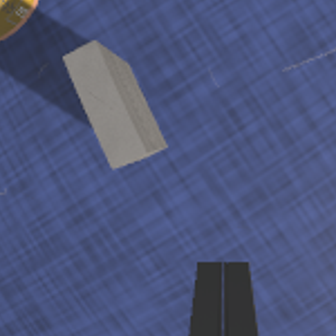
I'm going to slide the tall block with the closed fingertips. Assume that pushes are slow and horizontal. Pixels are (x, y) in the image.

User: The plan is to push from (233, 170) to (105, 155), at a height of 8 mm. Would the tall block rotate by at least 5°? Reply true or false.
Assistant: true

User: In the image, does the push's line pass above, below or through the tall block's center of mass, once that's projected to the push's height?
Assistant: Below it

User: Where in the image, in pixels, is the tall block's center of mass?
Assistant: (121, 108)

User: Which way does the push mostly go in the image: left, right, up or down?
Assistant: left
